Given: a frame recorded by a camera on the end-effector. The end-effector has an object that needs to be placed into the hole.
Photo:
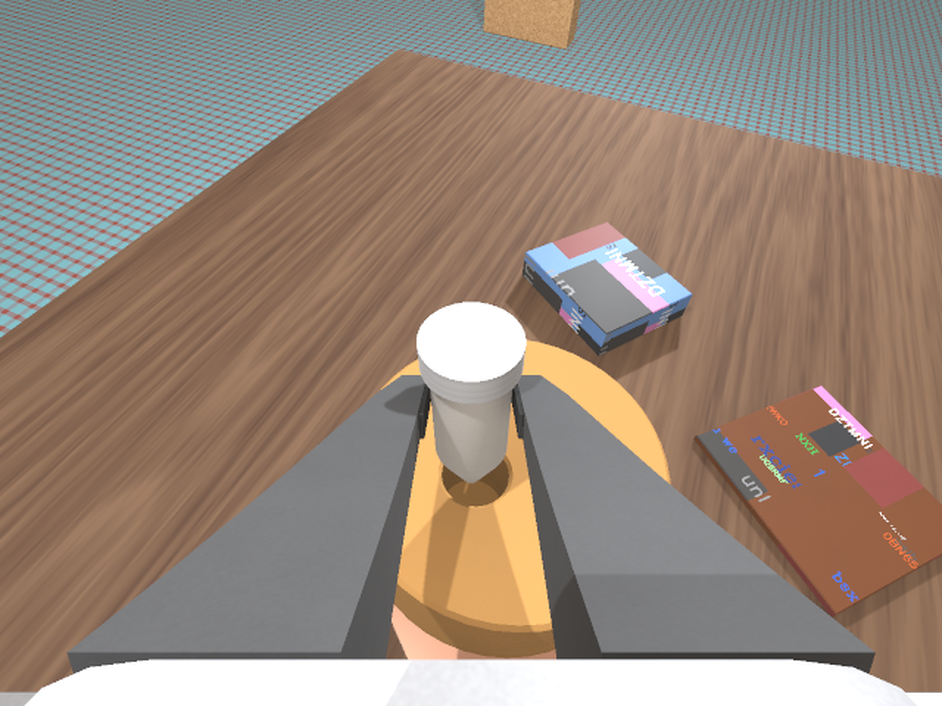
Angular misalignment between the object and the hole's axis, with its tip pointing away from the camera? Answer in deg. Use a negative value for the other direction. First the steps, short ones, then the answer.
If it were straight, the object would be seen about 27° from end-on
It's seen about 29° from end-on
Its tail end leans 29 - 27 = 2° away from the camera, so its tip points toward the camera
Final answer: -2
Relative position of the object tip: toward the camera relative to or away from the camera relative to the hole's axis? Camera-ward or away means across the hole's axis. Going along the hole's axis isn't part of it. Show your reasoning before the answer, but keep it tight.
Tip at (471, 475), hole at (475, 472)
Gap along the axis ≈ 3.0 mm
Pushed straight in, it lands at (470, 479)
Its miss has a component of 7.1 px toward the camera
Scale that way ≈ 2.38 px/mm
Offset = 7.1 / 2.38 = 3.0 mm
Final answer: toward
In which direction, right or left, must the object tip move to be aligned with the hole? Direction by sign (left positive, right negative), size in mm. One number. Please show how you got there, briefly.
Tip at (471, 475), hole at (475, 472)
Gap along the axis ≈ 3.0 mm
Pushed straight in, it lands at (470, 479)
Its miss has a component of 4.0 px left
Scale that way ≈ 2.6 px/mm
Offset = 4.0 / 2.6 = 1.5 mm
Final answer: -1.5
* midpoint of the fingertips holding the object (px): (471, 383)
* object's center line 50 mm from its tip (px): (471, 395)
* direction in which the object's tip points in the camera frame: [0.00, 0.67, 0.74]
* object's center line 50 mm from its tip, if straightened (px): (478, 401)
